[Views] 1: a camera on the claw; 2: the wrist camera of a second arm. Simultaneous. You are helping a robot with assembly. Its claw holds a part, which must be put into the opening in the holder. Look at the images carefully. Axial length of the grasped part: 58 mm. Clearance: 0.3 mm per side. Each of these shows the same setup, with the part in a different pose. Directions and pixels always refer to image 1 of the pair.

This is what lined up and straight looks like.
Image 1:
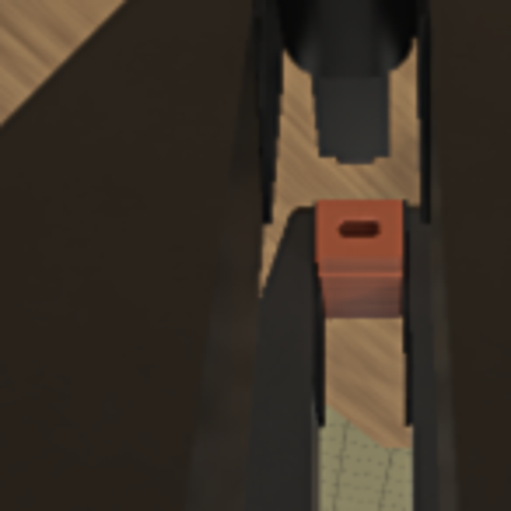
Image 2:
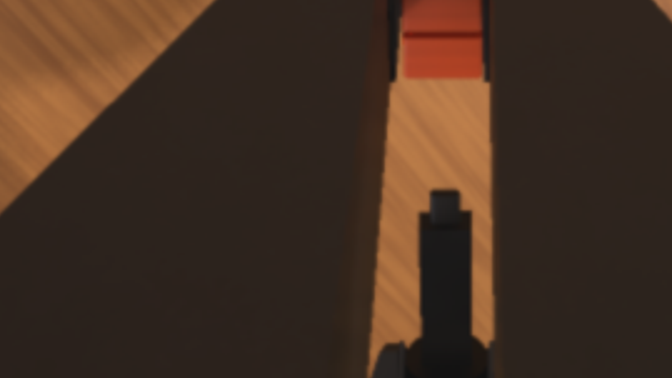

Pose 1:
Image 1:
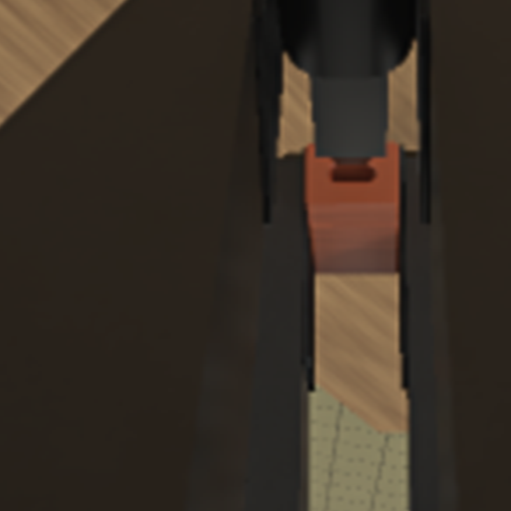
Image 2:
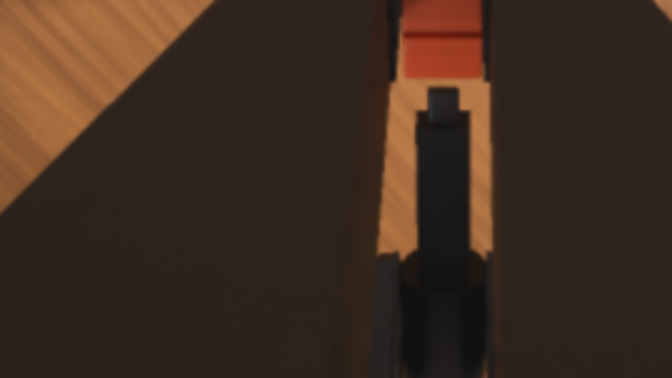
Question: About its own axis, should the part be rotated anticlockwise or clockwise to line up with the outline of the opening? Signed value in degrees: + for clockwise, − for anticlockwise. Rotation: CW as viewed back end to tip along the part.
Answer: 0
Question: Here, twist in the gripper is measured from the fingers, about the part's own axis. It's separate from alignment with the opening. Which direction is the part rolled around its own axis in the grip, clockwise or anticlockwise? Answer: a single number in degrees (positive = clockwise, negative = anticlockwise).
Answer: 0
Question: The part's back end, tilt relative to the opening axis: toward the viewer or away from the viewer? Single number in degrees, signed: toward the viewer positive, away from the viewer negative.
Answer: 0
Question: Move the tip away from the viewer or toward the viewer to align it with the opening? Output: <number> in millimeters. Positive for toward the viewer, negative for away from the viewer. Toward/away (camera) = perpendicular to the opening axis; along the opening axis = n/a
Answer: 0
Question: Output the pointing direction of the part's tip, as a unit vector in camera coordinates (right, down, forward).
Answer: [0.00, 0.47, 0.88]
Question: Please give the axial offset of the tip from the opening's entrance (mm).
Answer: 4

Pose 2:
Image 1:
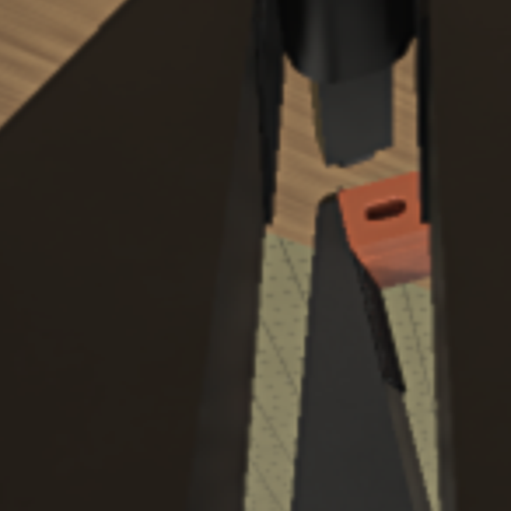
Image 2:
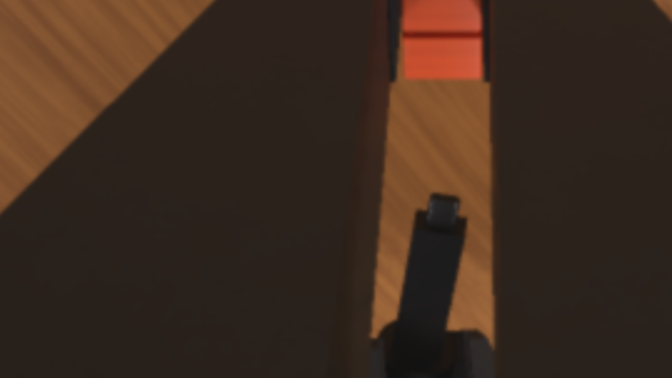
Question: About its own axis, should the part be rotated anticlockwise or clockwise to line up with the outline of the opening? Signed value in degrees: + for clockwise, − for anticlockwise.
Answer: 5
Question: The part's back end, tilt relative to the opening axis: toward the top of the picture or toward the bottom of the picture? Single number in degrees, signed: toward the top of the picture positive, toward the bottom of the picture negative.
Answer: 6
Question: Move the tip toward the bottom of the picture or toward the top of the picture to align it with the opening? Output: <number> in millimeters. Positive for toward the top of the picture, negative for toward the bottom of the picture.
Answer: 0
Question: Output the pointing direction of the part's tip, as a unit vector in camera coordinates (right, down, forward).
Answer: [0.01, 0.47, 0.88]
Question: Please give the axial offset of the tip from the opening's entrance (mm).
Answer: 21
